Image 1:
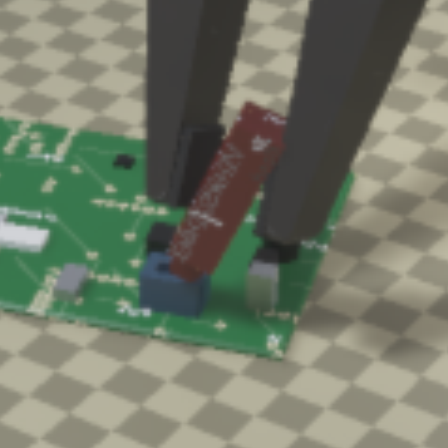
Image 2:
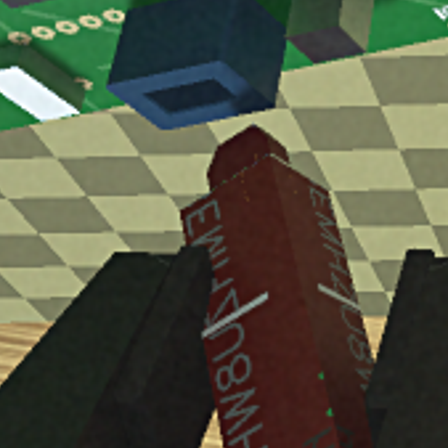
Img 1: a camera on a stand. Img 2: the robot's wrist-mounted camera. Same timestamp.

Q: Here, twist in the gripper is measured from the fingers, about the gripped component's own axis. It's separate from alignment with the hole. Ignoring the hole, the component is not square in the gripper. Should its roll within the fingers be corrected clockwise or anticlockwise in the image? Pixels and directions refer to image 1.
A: Clockwise

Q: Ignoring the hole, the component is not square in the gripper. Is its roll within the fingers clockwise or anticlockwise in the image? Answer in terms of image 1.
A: Anticlockwise

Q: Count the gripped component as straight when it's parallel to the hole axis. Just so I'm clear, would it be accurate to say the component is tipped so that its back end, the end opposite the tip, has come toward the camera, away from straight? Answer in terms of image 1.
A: Yes

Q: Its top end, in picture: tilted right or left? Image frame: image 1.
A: right

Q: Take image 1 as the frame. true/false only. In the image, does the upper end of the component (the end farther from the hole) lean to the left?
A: false

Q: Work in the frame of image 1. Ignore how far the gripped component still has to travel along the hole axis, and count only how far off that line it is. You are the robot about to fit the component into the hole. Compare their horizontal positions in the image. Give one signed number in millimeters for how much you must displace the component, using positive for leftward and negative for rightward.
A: +1.1 mm

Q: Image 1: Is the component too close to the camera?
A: Yes.

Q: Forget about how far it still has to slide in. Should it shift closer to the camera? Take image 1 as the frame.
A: No
